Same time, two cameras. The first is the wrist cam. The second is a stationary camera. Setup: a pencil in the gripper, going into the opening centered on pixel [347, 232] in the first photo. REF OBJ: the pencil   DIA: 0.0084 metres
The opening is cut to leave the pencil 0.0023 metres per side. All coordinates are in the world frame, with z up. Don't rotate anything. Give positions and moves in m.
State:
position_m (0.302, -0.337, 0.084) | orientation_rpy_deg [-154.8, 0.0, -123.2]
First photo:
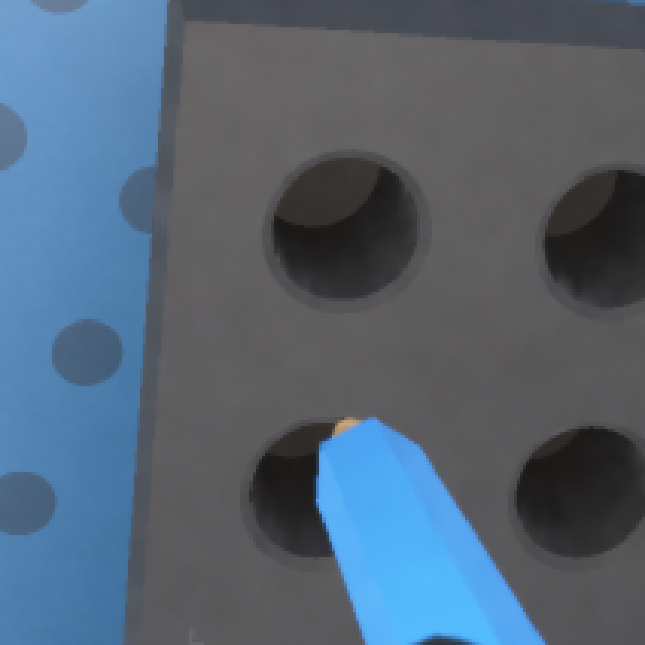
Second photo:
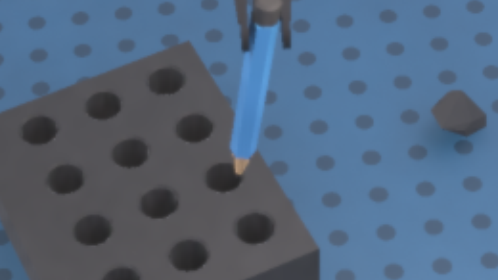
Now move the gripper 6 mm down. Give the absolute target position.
(0.302, -0.337, 0.078)

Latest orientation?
[-154.8, 0.0, -123.2]
